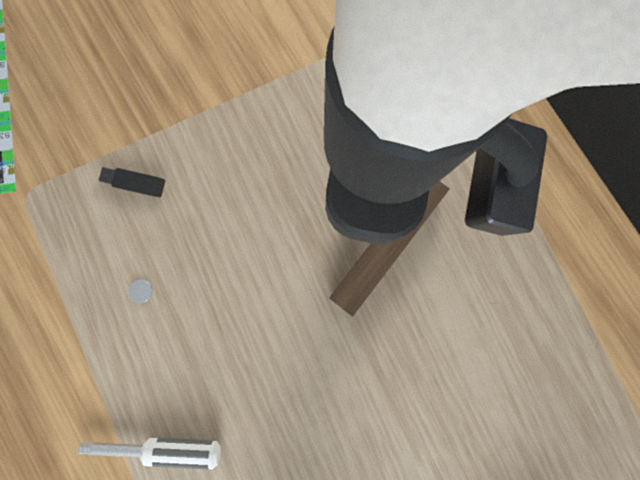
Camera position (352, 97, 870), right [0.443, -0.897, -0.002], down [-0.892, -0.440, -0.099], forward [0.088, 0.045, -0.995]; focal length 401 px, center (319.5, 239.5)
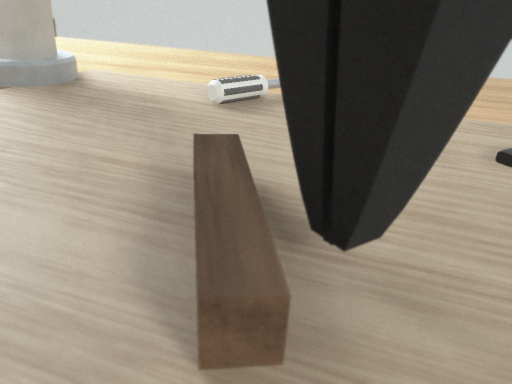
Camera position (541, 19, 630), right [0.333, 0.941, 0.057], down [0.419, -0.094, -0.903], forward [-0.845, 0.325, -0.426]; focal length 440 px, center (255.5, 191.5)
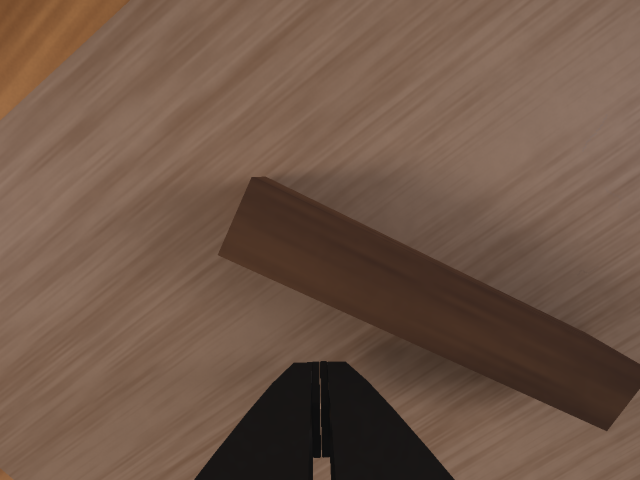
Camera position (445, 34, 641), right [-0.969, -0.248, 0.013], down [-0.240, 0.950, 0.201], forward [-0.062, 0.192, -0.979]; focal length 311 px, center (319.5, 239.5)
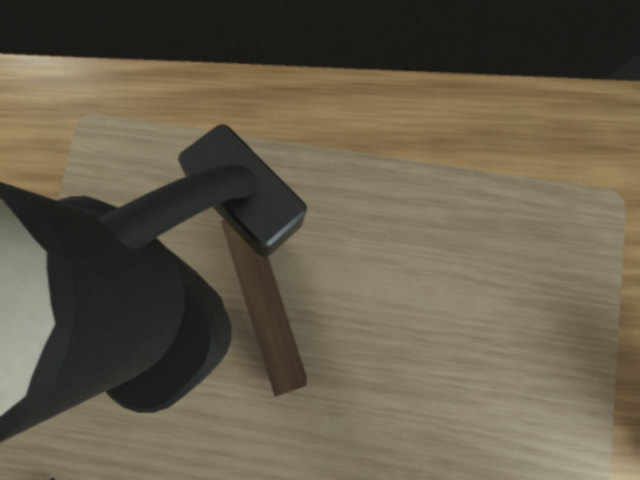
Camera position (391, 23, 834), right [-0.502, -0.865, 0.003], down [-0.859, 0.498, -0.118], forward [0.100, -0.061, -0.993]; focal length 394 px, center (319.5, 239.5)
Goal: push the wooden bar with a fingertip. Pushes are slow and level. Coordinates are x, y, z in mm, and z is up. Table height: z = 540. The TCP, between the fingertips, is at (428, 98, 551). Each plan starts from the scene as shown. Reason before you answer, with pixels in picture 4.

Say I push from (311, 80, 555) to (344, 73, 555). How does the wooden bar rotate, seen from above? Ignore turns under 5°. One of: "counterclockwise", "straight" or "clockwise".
Center of mass: (264, 300)
Path: (305, 432) to (289, 383)
The line of the push goes through the center of mass.
That leaves almost no lever to turn it.
Answer: straight

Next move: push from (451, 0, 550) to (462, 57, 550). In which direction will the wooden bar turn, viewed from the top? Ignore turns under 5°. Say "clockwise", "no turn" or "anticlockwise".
Center of mass: (264, 300)
Path: (304, 200) to (228, 225)
Looking along the push, its line passes 60 mm right of the center of mass.
Pushing on the right turns it counterclockwise.
Answer: anticlockwise

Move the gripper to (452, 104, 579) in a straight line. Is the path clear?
Path of the gripper's tip: (201, 294) to (162, 268)
Height above the table: 11 mm to 39 mm
Nothing is in the way.
Answer: Yes.

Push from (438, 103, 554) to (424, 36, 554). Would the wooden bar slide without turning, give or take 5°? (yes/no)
Center of mass: (264, 300)
Path: (187, 285) to (279, 255)
Looking along the push, its line passes 27 mm left of the center of mass.
Pushing on the left turns it clockwise.
Answer: no

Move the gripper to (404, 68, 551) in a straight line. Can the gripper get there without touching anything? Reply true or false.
Path of the gripper's tip: (201, 294) to (254, 302)
Height above the table: 11 mm to 11 mm
After 17 mm, a finger hits the wooden bar at (245, 299).
Answer: false

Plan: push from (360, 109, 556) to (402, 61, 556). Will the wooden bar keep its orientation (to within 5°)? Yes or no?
Center of mass: (264, 300)
Path: (231, 389) to (263, 300)
The line of the push goes through the center of mass.
The fingertip meets that side 53° from head-on, so it slides along it, and the force ends up right of the center of mass.
That turns it counterclockwise.
Answer: No
